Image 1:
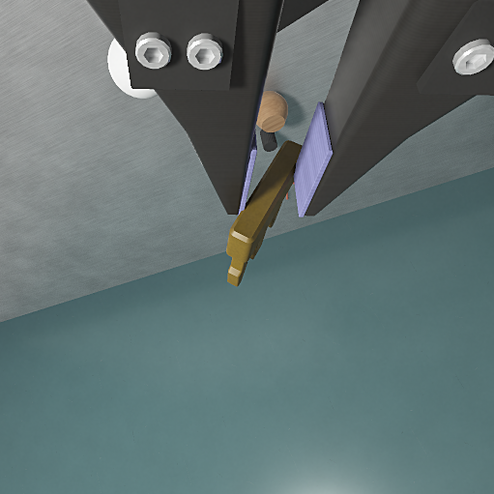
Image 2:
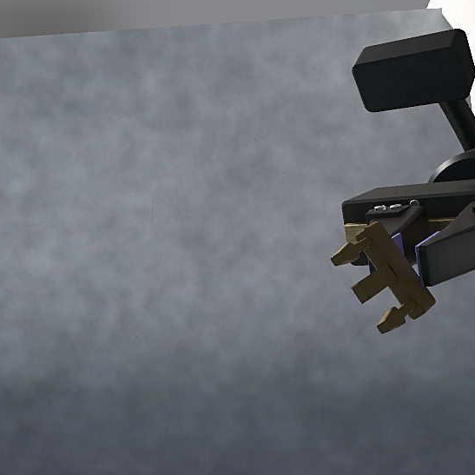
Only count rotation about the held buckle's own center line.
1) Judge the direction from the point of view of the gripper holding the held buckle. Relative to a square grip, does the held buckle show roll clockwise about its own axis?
yes
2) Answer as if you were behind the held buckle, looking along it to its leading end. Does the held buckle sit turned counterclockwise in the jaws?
no
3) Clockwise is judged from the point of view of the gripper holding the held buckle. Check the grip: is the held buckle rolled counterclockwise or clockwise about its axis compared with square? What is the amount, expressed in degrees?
30 deg clockwise
